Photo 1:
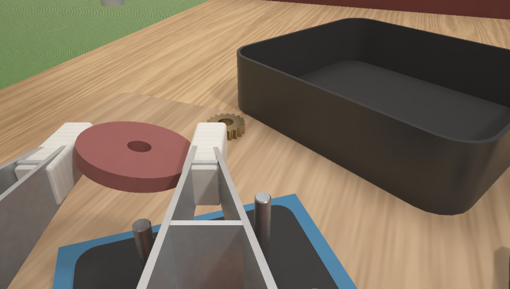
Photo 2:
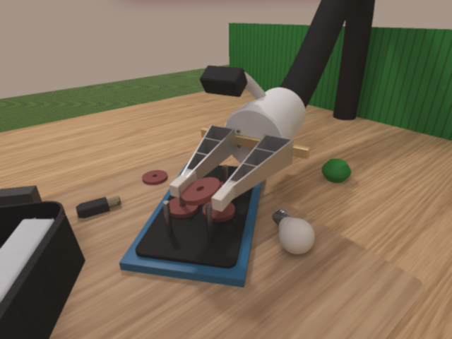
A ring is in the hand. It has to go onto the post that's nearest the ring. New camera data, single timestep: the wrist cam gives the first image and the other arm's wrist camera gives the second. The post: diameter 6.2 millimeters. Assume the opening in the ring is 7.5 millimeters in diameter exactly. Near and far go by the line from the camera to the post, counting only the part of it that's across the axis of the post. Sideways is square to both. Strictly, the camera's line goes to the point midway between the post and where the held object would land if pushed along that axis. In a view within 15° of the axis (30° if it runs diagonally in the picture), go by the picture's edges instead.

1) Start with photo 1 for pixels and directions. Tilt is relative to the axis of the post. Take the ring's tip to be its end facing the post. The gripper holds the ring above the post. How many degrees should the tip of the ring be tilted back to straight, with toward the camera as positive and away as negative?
-2°

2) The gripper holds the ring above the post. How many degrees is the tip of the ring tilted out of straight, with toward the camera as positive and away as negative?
+2°

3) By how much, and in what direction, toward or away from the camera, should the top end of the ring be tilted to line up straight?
2° toward the camera

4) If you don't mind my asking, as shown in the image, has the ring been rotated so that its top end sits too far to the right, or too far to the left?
Its top end sits 17° too far to the right.

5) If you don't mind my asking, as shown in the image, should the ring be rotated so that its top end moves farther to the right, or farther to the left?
Its top end should move 17° farther to the left.

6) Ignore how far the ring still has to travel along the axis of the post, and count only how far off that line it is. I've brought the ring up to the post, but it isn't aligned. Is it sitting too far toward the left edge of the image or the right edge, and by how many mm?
The right edge, 3.2 mm

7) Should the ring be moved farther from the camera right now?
No

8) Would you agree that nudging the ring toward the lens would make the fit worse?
No

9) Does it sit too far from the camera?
Yes.
